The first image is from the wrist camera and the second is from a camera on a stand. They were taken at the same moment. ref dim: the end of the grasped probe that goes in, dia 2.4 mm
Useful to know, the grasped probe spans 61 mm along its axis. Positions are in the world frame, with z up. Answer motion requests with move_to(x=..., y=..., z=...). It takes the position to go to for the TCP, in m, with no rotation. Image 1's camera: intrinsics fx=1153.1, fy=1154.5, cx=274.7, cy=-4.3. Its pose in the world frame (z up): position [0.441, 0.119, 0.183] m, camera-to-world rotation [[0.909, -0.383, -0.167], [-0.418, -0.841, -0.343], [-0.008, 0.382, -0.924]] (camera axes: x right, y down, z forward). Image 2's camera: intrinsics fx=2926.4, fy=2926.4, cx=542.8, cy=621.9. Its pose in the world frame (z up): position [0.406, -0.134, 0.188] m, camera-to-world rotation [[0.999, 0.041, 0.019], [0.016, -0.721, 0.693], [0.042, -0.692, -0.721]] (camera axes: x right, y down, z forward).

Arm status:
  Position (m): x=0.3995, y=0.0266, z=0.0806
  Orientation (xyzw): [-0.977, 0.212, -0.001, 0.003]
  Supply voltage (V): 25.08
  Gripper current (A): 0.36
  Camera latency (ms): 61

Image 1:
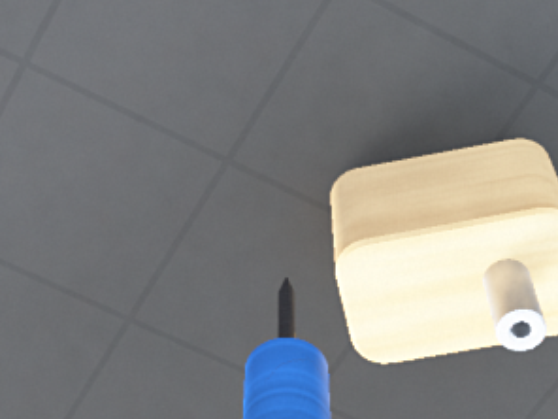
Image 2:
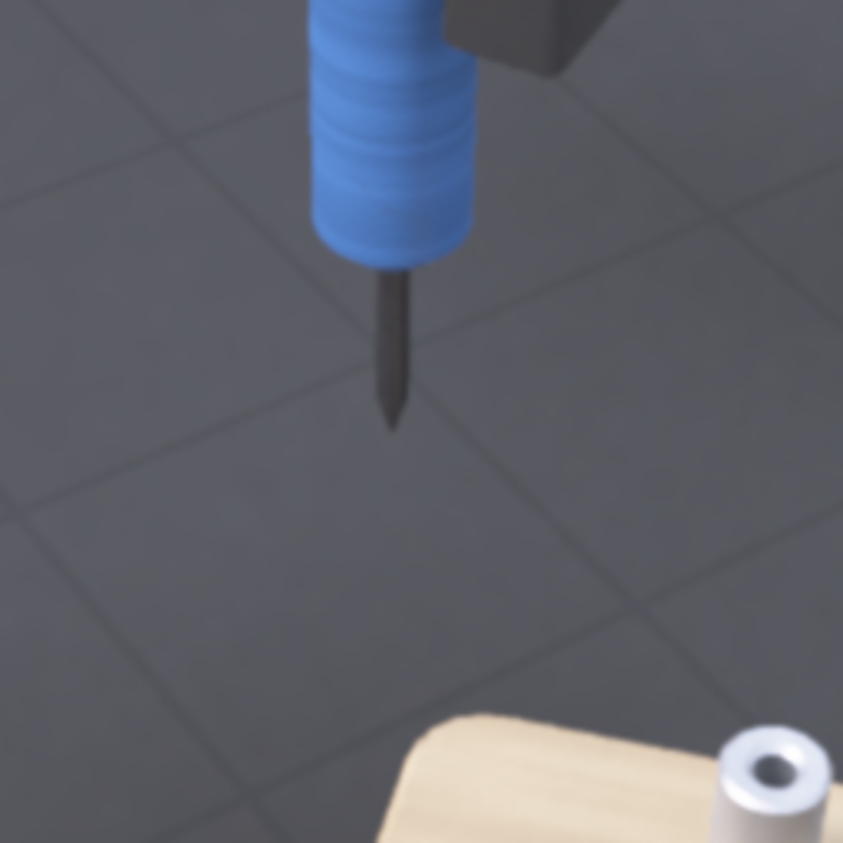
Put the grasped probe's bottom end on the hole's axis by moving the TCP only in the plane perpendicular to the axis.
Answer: move_to(x=0.4272, y=-0.0005, z=0.0806)
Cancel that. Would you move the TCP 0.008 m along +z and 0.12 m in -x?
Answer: move_to(x=0.2795, y=0.0266, z=0.0886)
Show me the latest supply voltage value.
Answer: 25.08 V
